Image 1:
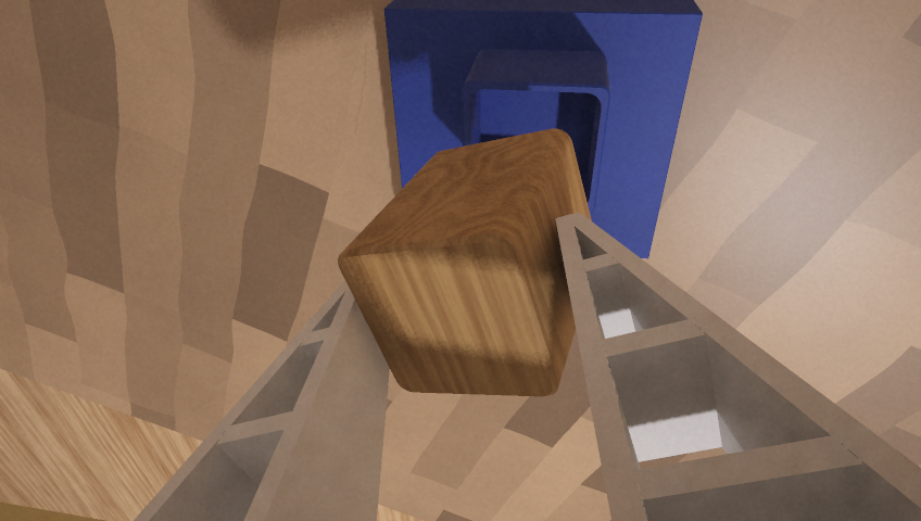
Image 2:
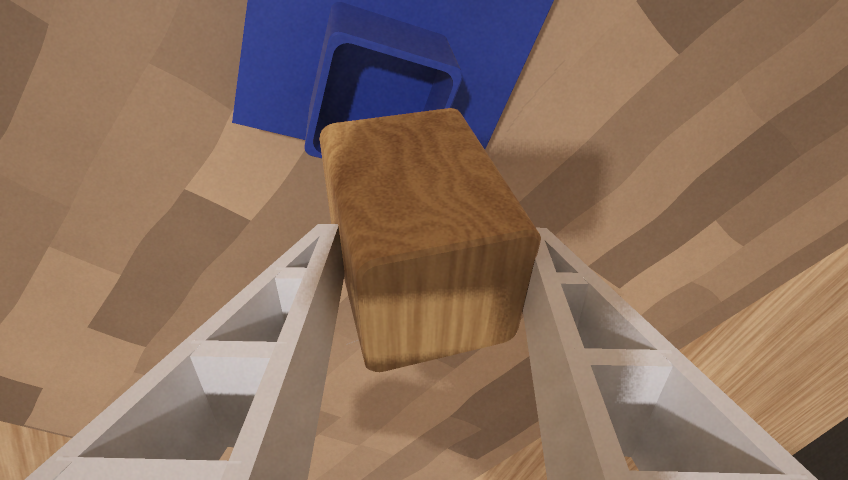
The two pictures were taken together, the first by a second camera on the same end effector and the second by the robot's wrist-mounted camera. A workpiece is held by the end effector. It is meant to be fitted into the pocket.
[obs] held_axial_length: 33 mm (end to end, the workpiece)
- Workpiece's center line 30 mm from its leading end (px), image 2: (442,293)
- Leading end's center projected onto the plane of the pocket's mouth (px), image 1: (525,149)
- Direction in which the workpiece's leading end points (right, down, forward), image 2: [-0.28, -0.67, 0.68]
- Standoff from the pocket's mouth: 22.7 mm
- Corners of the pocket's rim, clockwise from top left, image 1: (468,88), (603,93), (588,210), (470,202)
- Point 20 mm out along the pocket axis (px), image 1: (523,201)
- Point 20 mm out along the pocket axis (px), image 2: (387,161)
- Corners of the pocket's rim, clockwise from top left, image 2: (336,39), (457,75), (418,176), (310,151)

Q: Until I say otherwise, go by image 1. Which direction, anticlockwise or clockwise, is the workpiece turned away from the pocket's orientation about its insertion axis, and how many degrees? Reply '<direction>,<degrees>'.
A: anticlockwise,19

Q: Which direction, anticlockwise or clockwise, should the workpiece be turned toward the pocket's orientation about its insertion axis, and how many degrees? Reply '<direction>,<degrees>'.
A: clockwise,19
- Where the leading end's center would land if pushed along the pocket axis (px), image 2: (385,118)

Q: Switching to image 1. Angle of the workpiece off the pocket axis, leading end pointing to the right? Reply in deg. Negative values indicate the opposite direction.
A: 11

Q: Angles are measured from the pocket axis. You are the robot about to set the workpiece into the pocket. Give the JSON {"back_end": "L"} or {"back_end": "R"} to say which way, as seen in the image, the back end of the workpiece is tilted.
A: {"back_end": "L"}
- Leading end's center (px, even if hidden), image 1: (515,206)

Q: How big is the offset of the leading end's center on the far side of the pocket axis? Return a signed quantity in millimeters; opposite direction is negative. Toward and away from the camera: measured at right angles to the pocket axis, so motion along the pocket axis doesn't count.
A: -0.5
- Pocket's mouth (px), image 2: (381,114)
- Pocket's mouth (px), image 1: (531,152)
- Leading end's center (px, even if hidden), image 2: (393,173)

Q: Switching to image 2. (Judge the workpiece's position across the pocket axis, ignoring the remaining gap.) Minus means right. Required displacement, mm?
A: 0.8 mm

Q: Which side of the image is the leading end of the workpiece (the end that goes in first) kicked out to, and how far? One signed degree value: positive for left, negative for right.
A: 9°

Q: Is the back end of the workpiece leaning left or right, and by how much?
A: Right, 9°
